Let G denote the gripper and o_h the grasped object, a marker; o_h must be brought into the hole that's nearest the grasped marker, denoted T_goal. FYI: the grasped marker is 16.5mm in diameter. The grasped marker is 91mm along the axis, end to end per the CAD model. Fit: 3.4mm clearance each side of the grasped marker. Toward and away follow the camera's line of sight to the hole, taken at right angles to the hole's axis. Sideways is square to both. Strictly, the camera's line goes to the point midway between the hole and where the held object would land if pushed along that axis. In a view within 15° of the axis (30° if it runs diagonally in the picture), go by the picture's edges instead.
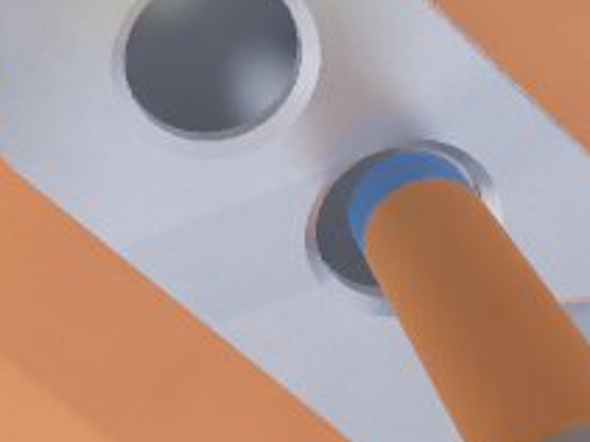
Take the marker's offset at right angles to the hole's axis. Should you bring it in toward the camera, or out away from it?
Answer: Out away from it
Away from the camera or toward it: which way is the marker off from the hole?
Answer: toward
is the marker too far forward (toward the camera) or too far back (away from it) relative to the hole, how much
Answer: too far forward, 4.3 mm
